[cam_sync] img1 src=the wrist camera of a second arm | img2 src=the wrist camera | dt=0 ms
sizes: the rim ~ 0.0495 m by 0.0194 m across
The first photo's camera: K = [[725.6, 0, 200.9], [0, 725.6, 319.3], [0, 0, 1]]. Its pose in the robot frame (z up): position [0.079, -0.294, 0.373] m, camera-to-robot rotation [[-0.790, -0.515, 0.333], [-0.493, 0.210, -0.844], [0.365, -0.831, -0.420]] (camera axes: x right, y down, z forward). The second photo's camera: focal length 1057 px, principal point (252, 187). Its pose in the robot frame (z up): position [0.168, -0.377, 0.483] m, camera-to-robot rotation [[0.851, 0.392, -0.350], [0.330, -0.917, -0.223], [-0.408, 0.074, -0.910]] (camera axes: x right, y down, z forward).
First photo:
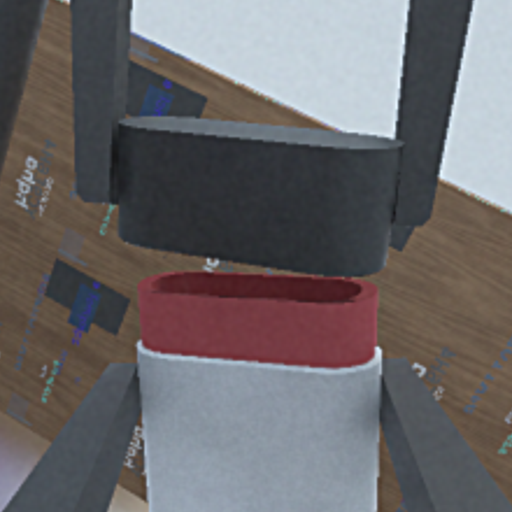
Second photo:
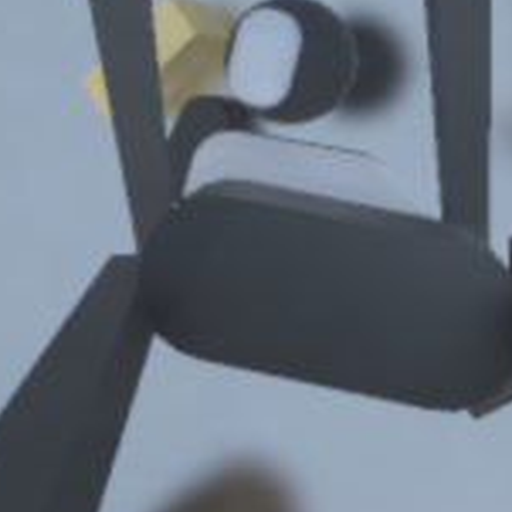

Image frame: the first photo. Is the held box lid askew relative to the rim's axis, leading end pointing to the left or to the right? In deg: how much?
5 degrees left
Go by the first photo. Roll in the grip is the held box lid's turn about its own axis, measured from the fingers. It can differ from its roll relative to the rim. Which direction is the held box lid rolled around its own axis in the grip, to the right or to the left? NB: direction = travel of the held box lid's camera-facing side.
left
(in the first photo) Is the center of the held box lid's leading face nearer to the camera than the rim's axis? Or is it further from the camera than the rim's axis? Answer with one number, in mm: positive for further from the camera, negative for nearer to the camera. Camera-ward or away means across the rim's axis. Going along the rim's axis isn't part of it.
-2.7
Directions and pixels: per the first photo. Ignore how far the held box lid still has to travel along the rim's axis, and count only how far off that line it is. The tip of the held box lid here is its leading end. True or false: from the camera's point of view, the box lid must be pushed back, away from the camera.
True
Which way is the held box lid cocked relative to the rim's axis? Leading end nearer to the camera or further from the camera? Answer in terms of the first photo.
further
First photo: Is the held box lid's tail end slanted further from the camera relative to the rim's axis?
no
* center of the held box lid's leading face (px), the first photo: (247, 246)
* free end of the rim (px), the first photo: (253, 285)
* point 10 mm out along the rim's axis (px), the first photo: (252, 236)
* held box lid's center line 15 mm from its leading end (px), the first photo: (253, 170)
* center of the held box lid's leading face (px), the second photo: (332, 272)
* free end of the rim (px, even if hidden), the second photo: (323, 276)
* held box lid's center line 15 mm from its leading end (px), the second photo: (331, 292)
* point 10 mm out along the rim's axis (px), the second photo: (328, 291)
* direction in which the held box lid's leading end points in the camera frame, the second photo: [0.08, -0.11, 0.99]
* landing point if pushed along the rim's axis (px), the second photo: (327, 259)
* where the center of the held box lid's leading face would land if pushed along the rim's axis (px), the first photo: (248, 289)
